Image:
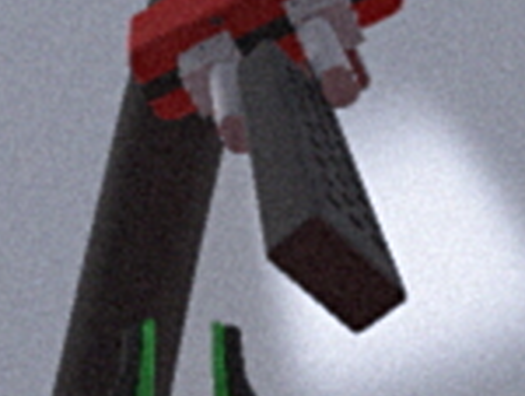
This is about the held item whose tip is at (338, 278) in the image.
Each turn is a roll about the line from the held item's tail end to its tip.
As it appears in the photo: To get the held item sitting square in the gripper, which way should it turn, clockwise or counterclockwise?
Clockwise
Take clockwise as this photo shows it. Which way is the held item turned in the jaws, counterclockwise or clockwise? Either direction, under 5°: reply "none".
Counterclockwise
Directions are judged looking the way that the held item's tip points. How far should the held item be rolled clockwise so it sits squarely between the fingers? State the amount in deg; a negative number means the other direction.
-18
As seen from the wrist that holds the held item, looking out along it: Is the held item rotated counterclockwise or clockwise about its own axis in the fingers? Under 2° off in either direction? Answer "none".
Clockwise
